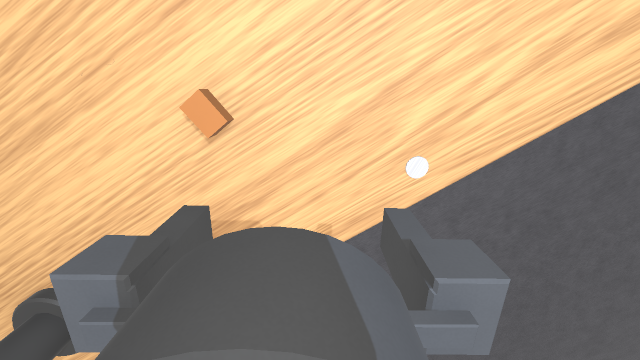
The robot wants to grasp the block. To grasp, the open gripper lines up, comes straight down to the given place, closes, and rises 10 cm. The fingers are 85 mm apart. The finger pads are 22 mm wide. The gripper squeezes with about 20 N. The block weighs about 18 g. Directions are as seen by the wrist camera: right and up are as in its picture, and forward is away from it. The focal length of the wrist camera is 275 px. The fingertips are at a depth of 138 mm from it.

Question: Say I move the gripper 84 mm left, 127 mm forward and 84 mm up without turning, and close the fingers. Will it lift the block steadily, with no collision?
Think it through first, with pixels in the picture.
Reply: Open fingertips: (176, 115) and (265, 117)
Their height above the table: 7 mm
Way in: clear.
The fingers overlap it by 14 mm from their tips.
Width at the pads: 40 mm
Once gripped, the pads press on it head-on.
Weight: about 18 g
Center of mass: (207, 113), 3 mm horizontally from the middle of where it's gripped
The pads can hold that.
Answer: Yes.
